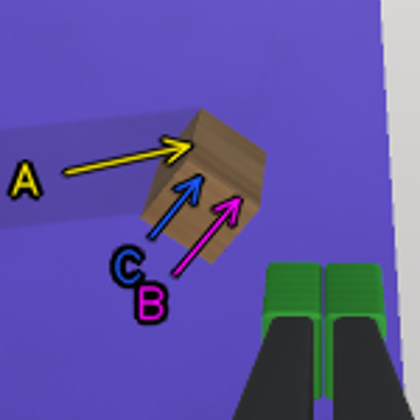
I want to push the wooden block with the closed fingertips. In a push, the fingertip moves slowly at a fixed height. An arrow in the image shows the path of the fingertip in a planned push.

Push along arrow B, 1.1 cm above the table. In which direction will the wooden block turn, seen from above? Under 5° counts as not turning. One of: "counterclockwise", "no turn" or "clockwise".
counterclockwise
